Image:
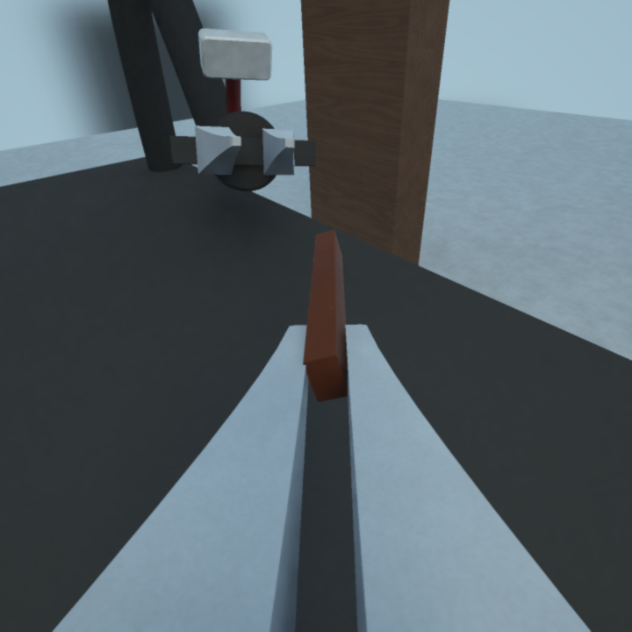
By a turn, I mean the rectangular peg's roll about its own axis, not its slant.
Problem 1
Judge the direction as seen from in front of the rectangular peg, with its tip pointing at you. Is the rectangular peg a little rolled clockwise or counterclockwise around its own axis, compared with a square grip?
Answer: Clockwise
